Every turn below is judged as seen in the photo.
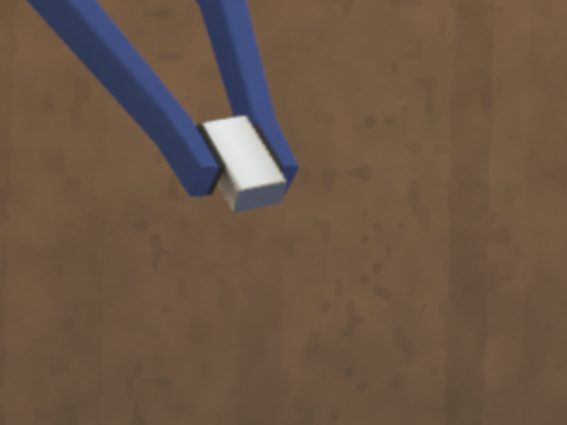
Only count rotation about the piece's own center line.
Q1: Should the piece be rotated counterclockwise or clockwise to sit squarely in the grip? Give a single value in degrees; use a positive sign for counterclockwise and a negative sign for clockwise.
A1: -13
